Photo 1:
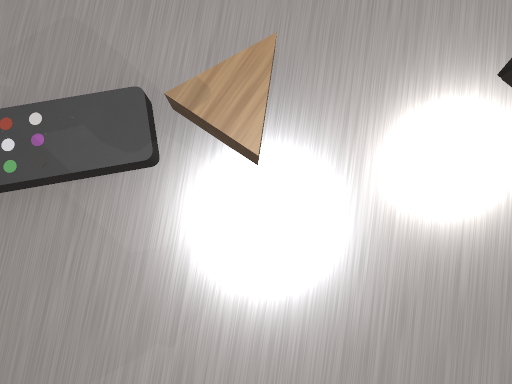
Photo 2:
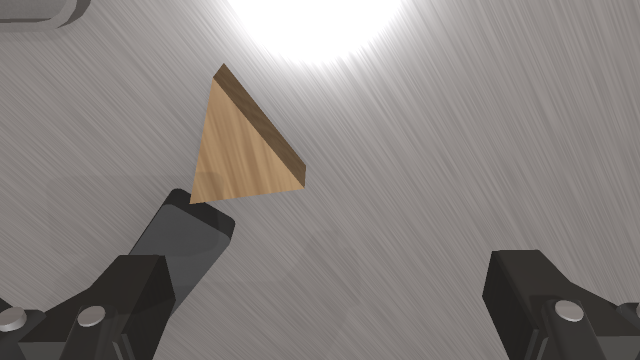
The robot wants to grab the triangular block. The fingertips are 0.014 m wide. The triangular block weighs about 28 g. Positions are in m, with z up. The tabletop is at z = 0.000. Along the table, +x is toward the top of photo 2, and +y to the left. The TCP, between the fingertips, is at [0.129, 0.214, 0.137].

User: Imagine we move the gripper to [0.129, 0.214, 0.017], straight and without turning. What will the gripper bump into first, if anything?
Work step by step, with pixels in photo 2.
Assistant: Path of the gripper's tip: [327, 276] to [325, 102]
Height above the table: 0.137 m to 0.017 m
After 0.113 m, a finger hits the triangular block at [244, 115].
Answer: The triangular block
